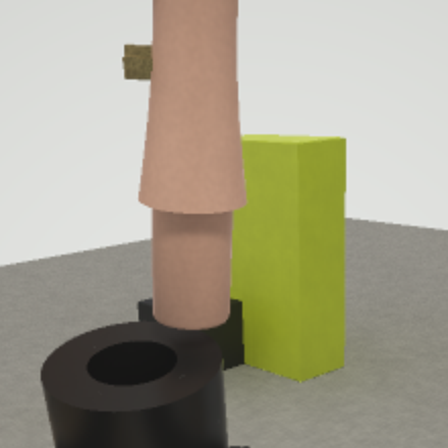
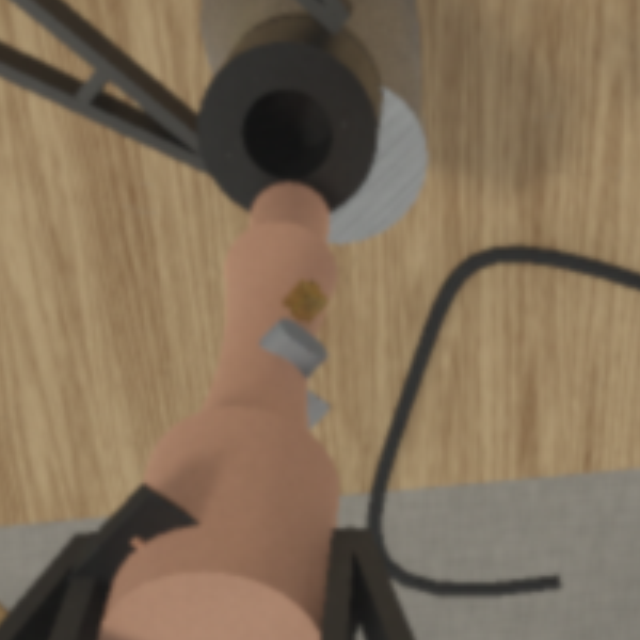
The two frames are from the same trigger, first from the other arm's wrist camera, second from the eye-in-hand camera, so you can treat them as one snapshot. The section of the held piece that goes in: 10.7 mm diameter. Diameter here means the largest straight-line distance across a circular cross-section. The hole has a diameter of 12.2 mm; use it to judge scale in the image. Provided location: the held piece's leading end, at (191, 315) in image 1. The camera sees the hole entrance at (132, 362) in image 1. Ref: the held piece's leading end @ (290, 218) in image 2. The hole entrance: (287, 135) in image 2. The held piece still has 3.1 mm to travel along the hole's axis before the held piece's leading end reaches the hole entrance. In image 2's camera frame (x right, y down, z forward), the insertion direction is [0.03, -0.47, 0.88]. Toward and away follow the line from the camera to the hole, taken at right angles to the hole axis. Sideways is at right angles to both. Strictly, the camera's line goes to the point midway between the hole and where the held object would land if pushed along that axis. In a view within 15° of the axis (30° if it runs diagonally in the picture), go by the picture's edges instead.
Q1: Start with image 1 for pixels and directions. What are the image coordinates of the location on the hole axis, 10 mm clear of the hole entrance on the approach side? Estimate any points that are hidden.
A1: (122, 294)
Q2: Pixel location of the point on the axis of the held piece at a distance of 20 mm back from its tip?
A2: (193, 169)
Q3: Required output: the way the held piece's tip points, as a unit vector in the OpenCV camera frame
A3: [-0.04, 0.89, 0.46]
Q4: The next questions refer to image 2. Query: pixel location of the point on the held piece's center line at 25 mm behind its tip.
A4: (274, 308)
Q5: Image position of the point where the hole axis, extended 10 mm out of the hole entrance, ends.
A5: (279, 155)
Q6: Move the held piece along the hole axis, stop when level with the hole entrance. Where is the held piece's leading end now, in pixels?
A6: (292, 211)
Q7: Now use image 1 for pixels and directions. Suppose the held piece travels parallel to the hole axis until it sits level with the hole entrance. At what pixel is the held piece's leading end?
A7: (192, 335)
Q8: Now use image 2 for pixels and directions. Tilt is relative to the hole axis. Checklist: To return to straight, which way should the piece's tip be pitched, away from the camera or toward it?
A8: The tip should be pitched 7° away from the camera.
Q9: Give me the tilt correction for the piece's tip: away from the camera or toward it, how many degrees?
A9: Away from the camera, 7°
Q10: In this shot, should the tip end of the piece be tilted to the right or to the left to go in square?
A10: It should be tilted to the right.
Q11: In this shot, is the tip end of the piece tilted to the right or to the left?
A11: It's tilted to the left.
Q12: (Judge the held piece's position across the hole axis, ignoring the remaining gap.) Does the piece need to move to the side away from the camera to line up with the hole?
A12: No
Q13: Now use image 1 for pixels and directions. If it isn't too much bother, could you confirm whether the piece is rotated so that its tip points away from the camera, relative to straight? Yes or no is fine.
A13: No
